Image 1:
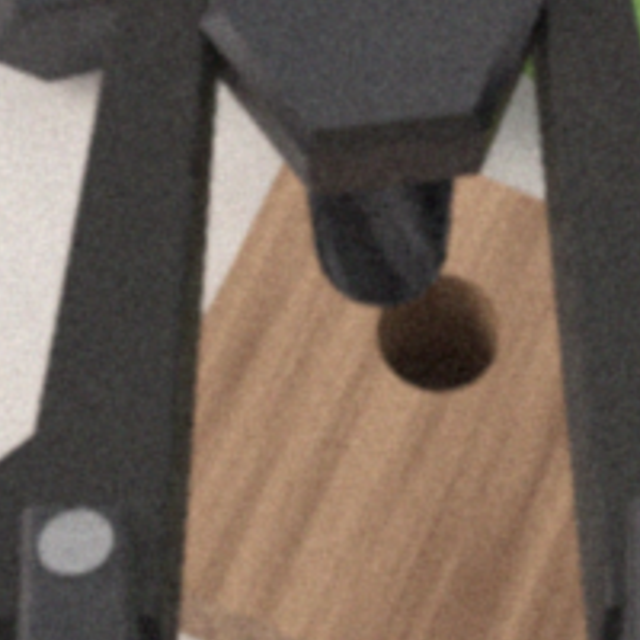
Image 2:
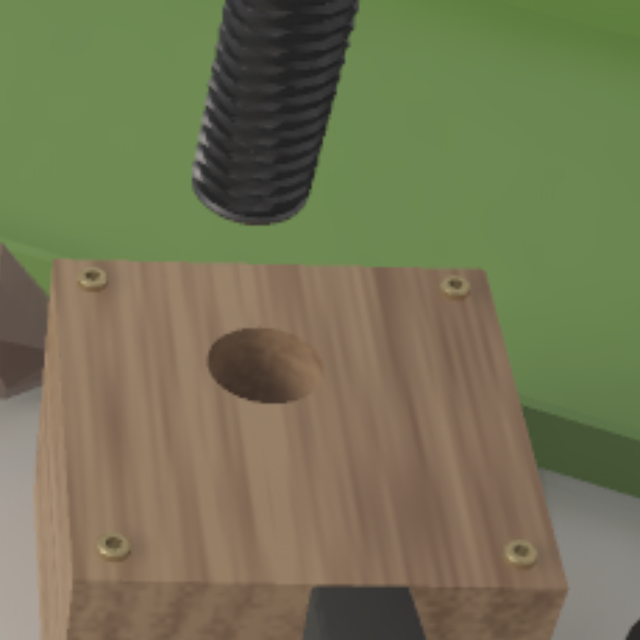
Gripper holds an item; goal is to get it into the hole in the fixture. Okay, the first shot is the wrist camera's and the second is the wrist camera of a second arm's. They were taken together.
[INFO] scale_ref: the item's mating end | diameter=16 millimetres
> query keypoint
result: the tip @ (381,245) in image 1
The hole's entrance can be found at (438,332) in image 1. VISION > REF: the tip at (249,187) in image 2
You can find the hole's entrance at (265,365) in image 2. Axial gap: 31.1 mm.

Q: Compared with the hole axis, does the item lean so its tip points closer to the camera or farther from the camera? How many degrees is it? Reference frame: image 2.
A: farther, 4°

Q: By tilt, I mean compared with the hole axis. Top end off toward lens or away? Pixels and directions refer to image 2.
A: toward

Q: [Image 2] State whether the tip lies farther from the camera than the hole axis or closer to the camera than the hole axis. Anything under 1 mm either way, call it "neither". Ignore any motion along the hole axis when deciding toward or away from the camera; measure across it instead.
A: closer

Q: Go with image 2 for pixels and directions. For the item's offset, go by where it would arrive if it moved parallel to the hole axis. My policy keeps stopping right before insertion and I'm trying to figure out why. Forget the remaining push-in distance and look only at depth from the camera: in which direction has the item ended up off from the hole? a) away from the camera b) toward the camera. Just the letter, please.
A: b

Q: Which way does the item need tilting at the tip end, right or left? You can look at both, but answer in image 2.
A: Right

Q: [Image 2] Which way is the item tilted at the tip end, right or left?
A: Left

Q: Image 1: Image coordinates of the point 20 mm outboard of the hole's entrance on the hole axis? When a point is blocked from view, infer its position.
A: (442,280)

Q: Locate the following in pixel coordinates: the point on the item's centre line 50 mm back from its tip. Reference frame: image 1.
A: (378,99)

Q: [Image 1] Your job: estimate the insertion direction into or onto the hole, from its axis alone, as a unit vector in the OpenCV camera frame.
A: [-0.03, 0.40, 0.92]

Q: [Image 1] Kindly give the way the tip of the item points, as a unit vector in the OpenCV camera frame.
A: [-0.03, 0.31, 0.95]

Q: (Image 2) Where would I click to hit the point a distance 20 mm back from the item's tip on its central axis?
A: (279,56)

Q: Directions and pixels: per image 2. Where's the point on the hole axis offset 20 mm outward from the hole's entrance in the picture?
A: (287,247)

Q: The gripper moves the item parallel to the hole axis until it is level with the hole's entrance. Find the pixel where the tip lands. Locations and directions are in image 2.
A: (218,376)

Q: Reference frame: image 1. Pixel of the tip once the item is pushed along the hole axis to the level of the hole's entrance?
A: (382,329)
